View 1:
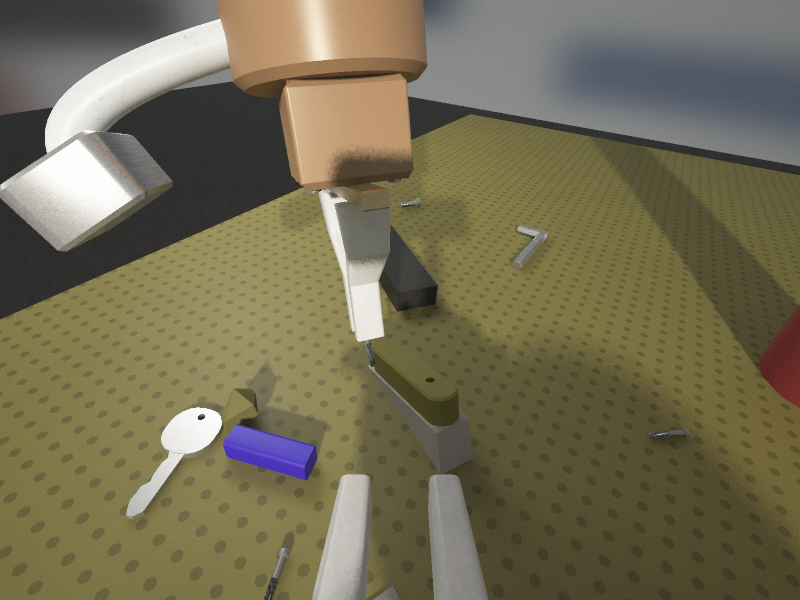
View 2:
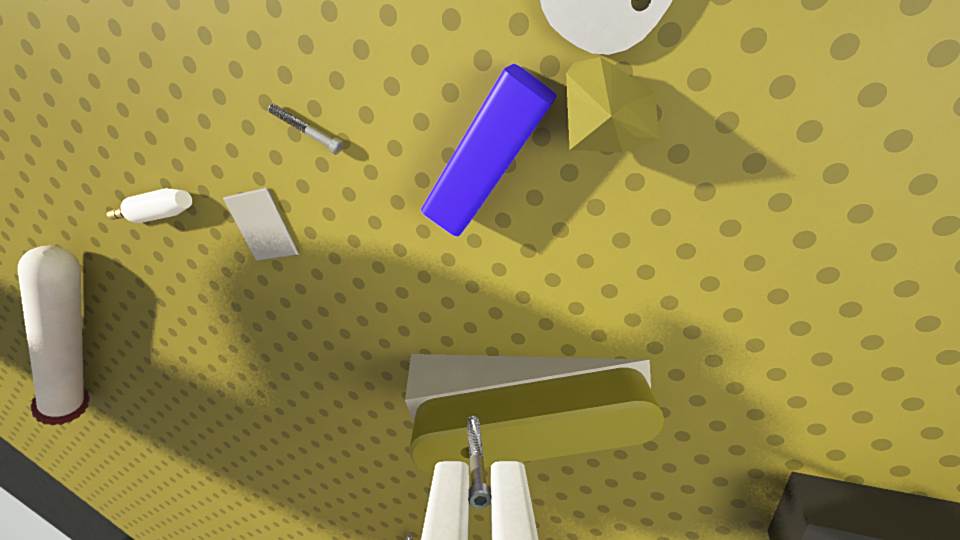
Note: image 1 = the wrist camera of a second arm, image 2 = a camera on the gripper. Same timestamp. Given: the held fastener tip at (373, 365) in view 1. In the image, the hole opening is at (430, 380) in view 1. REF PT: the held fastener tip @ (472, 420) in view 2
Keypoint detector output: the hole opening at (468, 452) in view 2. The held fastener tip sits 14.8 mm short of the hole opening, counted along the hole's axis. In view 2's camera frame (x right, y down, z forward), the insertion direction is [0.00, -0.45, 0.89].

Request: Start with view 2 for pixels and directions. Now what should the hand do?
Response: Swing the held fastener's back end 4 degrees to the left and 5 degrees further from the camera, pivoting on its tip. Shift the held fastener 1 mm to the left and 27 mm further from the camera. Then slide it straight in.
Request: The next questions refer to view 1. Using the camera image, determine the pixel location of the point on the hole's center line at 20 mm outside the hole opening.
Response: (427, 344)
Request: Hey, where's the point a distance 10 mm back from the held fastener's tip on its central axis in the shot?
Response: (368, 346)
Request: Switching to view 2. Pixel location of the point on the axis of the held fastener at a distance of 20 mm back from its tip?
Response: (479, 489)
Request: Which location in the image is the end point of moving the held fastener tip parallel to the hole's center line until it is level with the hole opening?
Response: (473, 379)
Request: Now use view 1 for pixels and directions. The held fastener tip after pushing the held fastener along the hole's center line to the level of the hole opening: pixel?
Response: (376, 391)
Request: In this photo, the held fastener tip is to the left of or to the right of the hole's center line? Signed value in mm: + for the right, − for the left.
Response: -27
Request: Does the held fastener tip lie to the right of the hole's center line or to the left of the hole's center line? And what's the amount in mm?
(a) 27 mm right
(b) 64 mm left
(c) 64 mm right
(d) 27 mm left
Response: d
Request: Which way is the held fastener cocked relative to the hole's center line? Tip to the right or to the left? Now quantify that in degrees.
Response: Right, 6 degrees
